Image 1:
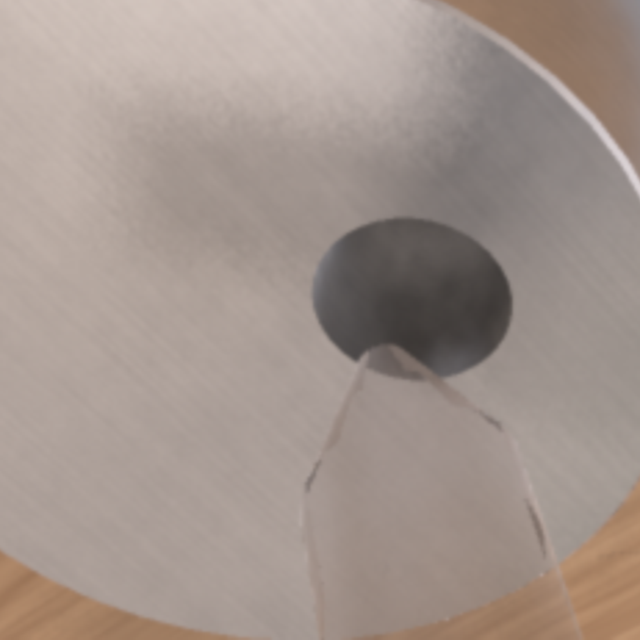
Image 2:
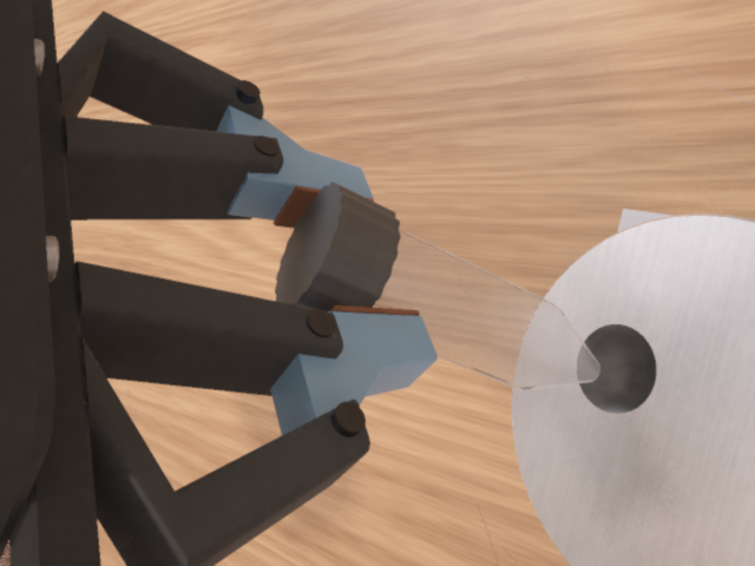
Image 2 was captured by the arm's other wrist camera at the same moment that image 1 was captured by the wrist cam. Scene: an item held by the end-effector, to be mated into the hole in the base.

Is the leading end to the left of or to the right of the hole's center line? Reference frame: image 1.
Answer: left
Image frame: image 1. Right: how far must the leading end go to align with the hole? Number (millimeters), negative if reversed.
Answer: +1.1
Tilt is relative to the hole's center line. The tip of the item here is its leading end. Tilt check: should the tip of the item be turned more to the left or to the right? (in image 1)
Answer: right
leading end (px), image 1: (382, 365)
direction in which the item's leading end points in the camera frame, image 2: [0.84, 0.37, 0.40]
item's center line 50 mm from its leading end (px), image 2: (398, 285)
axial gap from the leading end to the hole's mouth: 9.7 mm
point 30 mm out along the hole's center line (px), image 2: (528, 363)
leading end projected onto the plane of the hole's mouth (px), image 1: (400, 301)
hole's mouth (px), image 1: (412, 301)
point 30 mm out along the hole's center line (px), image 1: (350, 527)
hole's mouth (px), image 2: (614, 368)
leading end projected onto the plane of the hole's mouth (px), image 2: (617, 372)
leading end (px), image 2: (591, 371)
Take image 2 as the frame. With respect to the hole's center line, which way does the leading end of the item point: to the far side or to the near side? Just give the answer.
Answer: near side
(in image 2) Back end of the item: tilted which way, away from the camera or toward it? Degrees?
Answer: Away from the camera, 12°
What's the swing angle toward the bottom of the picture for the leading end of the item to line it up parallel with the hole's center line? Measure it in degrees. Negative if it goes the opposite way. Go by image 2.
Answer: -16
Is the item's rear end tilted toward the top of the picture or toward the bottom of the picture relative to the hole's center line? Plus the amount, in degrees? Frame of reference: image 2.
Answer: up, 16°
